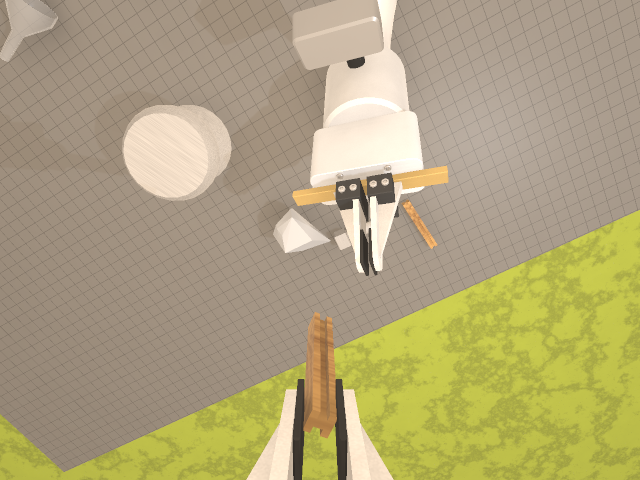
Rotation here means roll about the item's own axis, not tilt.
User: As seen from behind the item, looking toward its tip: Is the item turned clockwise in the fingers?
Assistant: Yes
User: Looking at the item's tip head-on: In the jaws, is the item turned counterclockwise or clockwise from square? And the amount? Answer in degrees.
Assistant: Counterclockwise, 22°
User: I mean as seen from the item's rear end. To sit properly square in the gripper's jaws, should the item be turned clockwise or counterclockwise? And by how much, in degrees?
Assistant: Counterclockwise, 22°
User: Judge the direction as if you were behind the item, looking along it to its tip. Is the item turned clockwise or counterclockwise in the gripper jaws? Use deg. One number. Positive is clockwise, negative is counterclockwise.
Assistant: 22
